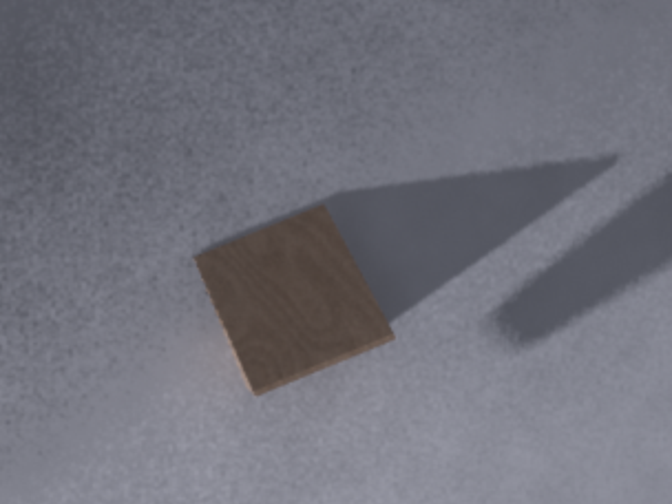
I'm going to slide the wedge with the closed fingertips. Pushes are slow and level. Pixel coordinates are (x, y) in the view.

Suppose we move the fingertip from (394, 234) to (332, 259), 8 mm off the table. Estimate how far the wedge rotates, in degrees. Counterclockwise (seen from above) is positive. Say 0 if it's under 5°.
15
